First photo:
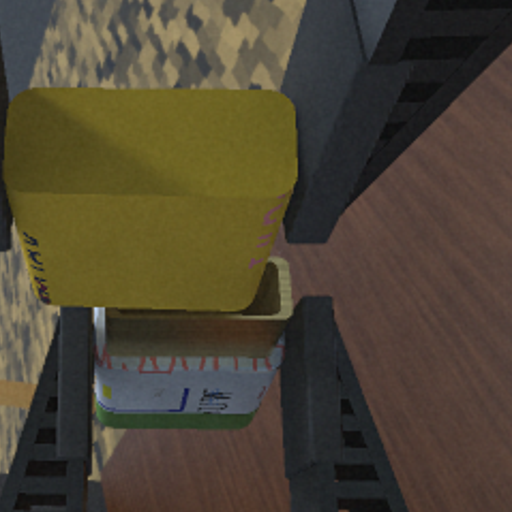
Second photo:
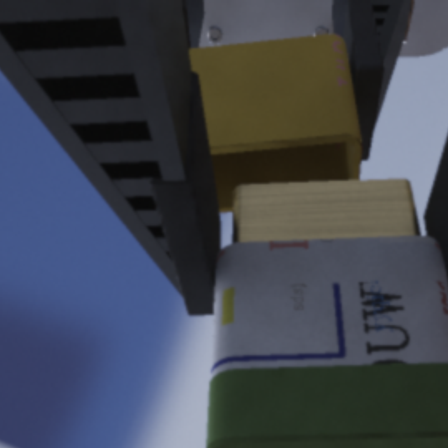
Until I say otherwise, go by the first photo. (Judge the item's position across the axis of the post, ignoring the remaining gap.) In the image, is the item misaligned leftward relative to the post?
Yes

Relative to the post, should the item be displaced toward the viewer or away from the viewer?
Away from the viewer

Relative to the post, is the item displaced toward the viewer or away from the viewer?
Toward the viewer

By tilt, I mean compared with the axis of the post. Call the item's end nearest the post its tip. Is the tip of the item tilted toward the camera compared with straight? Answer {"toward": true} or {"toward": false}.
{"toward": false}

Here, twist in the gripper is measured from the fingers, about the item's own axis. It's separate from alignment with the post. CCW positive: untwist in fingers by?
+5°

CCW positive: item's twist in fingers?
-5°

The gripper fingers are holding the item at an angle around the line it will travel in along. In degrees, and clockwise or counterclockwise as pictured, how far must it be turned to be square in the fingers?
5 degrees, counterclockwise

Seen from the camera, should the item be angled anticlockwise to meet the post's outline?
Yes

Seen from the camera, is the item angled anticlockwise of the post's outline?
No

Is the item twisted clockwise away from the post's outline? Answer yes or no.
Yes
